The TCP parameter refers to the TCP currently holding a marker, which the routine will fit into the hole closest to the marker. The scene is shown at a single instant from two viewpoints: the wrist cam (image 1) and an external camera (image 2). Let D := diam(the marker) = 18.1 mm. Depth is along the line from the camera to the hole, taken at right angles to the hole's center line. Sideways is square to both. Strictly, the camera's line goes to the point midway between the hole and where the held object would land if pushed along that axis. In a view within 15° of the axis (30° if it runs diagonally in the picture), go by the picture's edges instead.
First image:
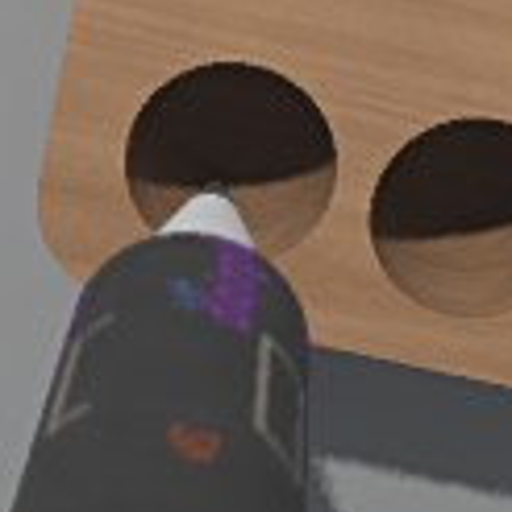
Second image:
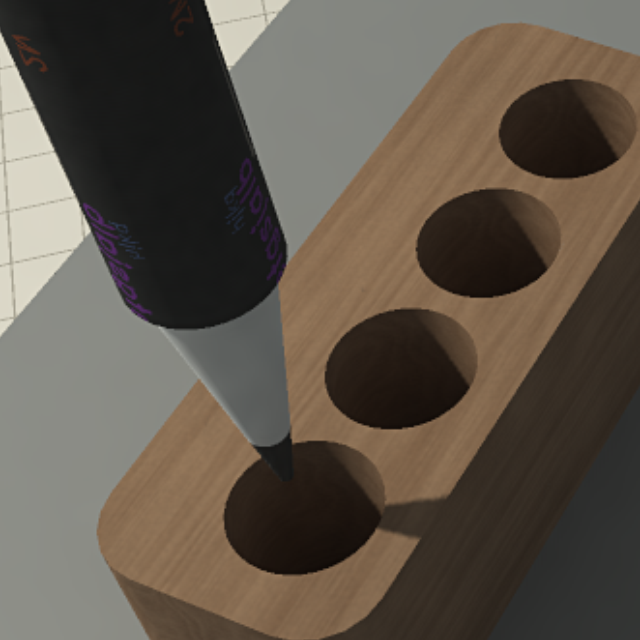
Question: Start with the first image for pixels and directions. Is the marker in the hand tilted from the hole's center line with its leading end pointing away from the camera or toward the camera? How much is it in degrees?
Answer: 0 degrees

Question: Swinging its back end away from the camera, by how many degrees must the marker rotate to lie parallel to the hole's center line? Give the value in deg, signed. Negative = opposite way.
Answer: 0

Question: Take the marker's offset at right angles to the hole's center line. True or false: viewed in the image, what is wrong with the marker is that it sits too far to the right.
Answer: False

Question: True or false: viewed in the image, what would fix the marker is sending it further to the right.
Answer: True
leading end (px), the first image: (215, 190)
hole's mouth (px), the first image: (231, 165)
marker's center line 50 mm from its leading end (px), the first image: (182, 389)
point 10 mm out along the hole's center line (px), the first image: (226, 195)
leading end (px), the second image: (286, 475)
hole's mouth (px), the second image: (304, 506)
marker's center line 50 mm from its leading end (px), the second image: (180, 208)
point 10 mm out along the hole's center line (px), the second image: (287, 462)
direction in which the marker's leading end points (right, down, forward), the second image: [0.01, 0.61, 0.79]
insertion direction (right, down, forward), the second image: [0.01, 0.61, 0.79]
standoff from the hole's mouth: 9 mm
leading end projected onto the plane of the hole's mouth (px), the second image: (301, 513)
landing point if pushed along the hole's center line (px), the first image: (219, 165)
